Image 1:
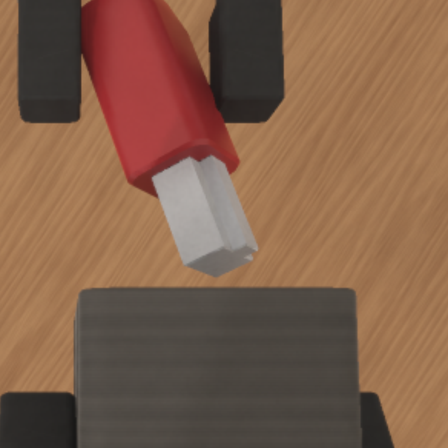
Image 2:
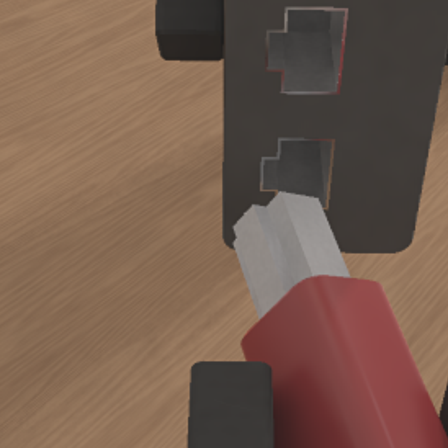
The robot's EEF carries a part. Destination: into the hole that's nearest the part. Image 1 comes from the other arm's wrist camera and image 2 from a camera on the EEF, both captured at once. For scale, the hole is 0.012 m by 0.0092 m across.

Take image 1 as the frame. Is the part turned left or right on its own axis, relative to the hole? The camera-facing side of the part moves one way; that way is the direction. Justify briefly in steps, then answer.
Across its tip, its midline runs from (194, 276) to (246, 250)
Matched to the hole, that would run from (191, 272) to (248, 255)
So it's rolled about 31° left
Answer: Left

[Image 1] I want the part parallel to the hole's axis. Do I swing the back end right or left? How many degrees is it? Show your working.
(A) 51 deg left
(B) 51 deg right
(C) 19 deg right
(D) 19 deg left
Tip at (219, 263)
30 mm back along its center line: (154, 92)
If it were straight, that would be at (216, 64)
The difference has a component of 62.7 px left
At about 6.56 px/mm, that's 62.7 / 6.56 = 9.6 mm
Its back end leans asin(9.6 / 30) = 19° that way, so its tip points right
Answer: C

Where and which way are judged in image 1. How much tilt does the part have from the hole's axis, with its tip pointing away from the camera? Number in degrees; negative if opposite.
-11

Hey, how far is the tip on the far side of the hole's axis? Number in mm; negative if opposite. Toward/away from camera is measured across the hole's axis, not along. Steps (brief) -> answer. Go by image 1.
Image 1: tip at (219, 263), hole at (193, 315)
Image 2: tip at (274, 219), hole at (303, 174)
Let g be the gap along the axis, d the offset away from image 1's camera, and s the offset to the right in image 1
s ≈ 3.9 mm
In image 1 it looks 7.5 mm out along the axis: 1.0 g - 0.07 d = 7.5
In image 2 it looks 5.7 mm out along the axis: 0.63 g + 0.75 d - 0.21 s = 5.7
Solving: g = 7.7 mm, d = 2.3 mm
Answer: 2.3

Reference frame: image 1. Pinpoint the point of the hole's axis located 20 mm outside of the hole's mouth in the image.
(191, 178)

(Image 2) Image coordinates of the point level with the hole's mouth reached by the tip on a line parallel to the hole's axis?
(273, 183)

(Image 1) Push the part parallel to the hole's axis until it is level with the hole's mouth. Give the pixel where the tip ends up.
(220, 316)
